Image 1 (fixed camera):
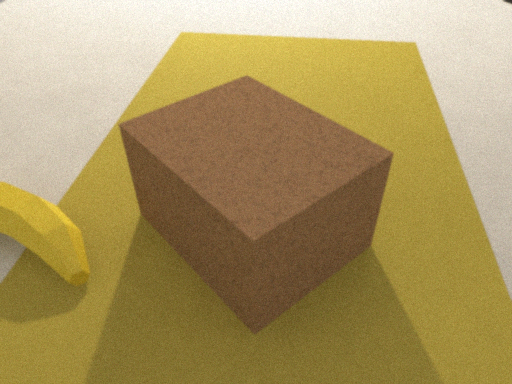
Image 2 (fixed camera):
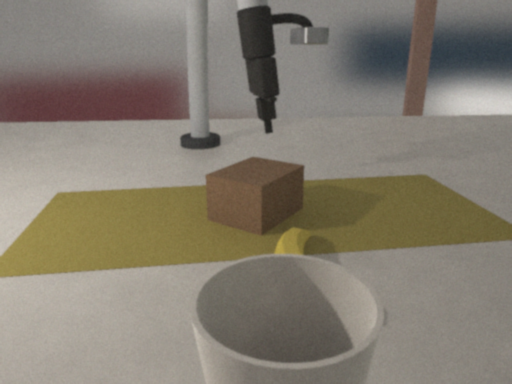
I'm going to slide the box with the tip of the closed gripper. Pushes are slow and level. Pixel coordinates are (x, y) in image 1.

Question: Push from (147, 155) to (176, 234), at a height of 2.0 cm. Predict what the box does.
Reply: It slides, and turns counterclockwise by about 40° (seen from above).
